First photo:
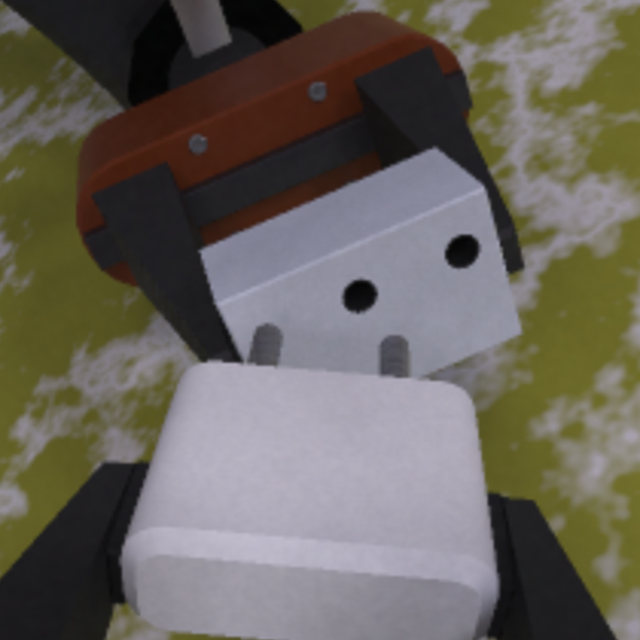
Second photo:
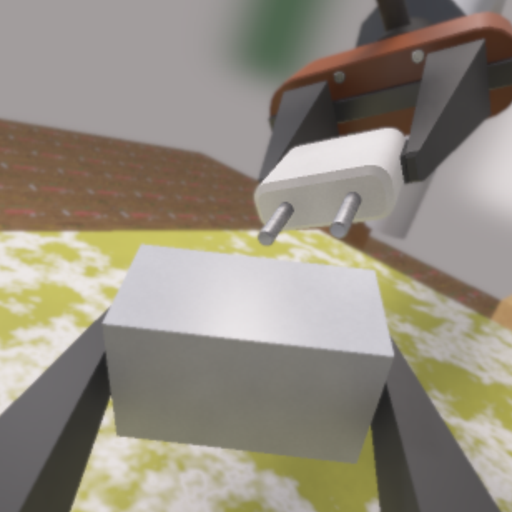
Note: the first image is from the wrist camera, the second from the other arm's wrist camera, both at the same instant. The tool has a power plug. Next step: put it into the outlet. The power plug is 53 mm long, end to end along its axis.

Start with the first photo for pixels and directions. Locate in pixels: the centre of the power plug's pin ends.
x=331, y=339

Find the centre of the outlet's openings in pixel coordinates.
x=411, y=274

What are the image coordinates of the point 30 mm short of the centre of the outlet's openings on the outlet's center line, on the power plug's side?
x=474, y=353

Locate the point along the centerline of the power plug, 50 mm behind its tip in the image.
x=308, y=585

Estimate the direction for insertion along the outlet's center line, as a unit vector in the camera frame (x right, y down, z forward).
[-0.21, -0.51, 0.83]

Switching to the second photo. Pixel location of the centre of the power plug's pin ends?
x=300, y=235

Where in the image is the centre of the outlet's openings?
x=217, y=287

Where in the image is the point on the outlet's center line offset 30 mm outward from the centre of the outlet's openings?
x=231, y=220

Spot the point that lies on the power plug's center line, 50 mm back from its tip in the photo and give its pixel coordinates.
x=344, y=162

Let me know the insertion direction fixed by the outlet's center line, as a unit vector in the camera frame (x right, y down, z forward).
[-0.07, 0.58, -0.81]

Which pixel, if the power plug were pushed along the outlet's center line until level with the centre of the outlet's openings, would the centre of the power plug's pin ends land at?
x=300, y=278

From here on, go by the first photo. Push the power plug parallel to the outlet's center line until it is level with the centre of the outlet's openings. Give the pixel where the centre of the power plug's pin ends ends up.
x=306, y=292

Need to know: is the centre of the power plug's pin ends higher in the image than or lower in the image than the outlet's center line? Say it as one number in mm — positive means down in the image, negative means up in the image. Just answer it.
1.8

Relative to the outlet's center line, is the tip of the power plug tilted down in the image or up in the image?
up

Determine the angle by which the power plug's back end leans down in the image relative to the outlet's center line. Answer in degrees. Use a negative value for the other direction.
5

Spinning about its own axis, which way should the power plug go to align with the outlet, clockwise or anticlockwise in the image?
It should go anticlockwise.

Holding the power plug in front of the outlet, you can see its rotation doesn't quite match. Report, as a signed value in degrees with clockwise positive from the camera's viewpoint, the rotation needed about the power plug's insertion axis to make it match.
-23 degrees

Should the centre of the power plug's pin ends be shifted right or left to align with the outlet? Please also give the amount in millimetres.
right, 18.1 mm

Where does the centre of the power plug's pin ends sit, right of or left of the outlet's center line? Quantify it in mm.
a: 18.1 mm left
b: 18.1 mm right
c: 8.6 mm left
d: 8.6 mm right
a

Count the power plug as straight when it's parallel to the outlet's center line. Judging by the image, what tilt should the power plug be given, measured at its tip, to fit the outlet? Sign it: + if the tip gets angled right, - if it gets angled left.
-16°

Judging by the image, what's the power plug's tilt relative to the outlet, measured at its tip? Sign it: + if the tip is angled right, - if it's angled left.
16°
